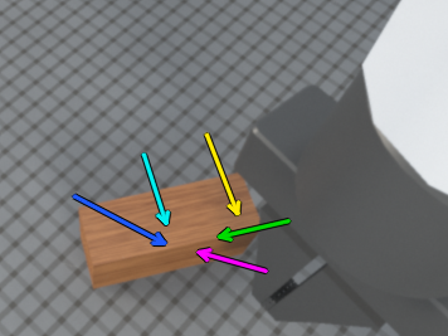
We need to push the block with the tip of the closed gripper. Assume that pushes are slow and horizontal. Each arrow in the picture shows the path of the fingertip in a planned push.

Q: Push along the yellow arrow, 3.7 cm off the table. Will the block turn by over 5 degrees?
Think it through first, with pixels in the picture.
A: The push goes from [206, 134] to [237, 213].
In the picture, it goes mostly down.
The center of mass is at [165, 232]. Projected to the push's height, it's at [168, 222].
The push's line passes right of the center of mass.
Pushing down, right of the center of mass, turns it clockwise.
Answer: Yes.
